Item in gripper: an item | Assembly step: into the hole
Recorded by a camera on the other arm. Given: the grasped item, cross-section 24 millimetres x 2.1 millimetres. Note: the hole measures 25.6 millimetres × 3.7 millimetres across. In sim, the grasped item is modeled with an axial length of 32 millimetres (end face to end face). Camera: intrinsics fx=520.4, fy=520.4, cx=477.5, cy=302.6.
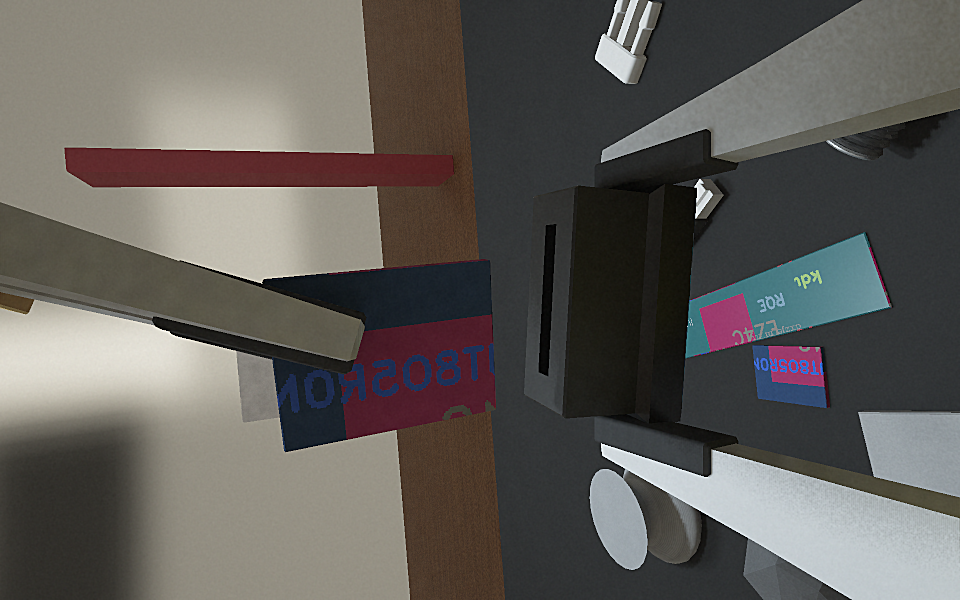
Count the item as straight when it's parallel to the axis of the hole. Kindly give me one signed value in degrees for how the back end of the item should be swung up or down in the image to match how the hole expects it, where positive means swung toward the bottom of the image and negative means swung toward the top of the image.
-7°

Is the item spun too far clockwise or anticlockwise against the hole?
clockwise

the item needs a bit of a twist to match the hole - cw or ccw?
ccw

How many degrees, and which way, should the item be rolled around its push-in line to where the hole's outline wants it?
5° counterclockwise.

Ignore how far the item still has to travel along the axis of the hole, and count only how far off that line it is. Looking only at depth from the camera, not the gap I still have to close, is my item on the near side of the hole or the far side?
It's on the near side.

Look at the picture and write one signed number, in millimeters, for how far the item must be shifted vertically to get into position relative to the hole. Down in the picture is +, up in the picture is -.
-5.8 mm

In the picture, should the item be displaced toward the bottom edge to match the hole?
No

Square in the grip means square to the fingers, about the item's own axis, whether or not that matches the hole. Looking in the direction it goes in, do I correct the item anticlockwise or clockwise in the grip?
anticlockwise
